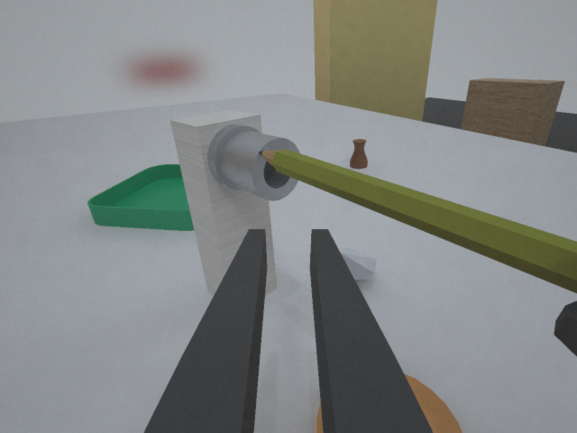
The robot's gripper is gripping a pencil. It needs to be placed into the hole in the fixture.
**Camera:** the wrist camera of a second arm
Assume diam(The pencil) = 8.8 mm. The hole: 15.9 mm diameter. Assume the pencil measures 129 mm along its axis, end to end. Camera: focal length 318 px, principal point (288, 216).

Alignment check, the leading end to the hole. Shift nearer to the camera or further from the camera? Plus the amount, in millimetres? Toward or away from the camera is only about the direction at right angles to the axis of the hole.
further, 12.5 mm
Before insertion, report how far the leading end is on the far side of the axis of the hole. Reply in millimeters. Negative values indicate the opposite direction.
-12.5
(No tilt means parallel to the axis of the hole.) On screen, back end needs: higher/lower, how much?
Higher, 2°
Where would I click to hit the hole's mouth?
(278, 170)
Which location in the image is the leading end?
(259, 152)
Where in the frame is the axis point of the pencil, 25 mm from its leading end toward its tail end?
(301, 167)
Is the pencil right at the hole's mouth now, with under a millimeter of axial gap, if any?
yes
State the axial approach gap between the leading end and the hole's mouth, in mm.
0.2 mm
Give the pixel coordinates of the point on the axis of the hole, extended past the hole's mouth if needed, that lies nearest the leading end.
(278, 170)
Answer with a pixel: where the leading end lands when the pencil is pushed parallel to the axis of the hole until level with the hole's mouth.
(259, 152)
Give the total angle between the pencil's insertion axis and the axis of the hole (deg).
2°
